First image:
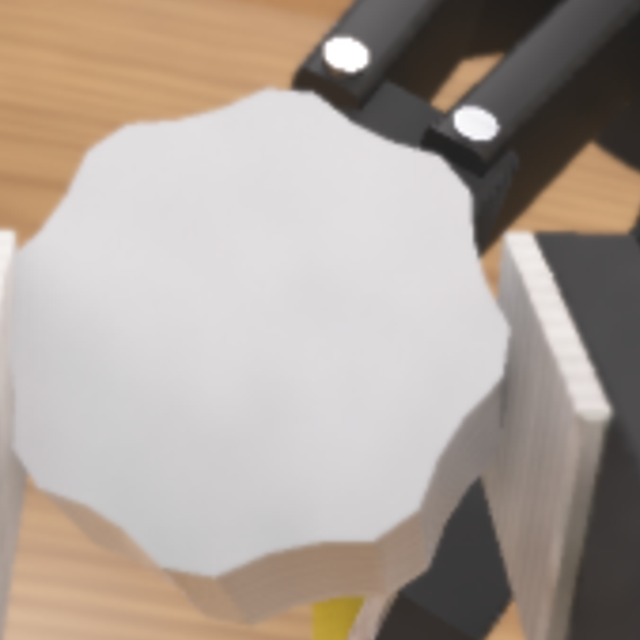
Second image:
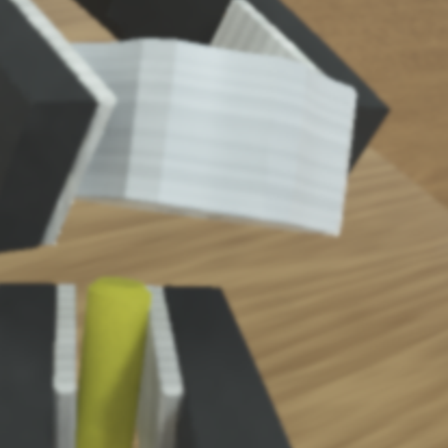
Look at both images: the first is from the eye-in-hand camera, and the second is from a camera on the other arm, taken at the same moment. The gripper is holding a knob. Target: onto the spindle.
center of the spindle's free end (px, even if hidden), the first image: (354, 486)
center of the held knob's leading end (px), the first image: (276, 400)
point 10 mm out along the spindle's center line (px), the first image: (356, 437)
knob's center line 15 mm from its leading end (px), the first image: (247, 327)
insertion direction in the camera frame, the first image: [0.13, 0.40, 0.91]
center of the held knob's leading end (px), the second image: (188, 213)
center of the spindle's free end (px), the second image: (120, 282)
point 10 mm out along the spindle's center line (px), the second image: (129, 199)
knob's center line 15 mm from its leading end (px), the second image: (202, 89)
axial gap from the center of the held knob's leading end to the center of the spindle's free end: 9.1 mm
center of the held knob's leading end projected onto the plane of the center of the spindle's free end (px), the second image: (179, 287)
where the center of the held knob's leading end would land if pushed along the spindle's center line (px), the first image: (279, 446)
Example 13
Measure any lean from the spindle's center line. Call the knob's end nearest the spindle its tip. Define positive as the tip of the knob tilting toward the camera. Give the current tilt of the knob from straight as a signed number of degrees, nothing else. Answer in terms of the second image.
8
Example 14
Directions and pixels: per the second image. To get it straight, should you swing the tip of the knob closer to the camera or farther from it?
farther
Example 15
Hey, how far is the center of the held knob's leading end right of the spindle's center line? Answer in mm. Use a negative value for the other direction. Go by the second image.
7.1
